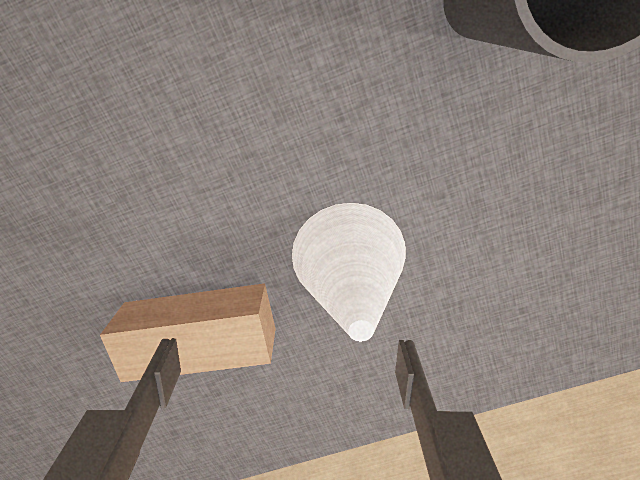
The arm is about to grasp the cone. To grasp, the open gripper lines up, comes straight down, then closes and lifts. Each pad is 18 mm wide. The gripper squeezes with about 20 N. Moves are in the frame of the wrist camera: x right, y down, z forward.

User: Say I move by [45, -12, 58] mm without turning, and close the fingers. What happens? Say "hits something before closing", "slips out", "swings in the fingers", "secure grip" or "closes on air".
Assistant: secure grip

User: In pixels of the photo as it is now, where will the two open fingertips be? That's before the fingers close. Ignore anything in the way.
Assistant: [289, 306] and [455, 307]

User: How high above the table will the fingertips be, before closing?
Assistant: 64 mm
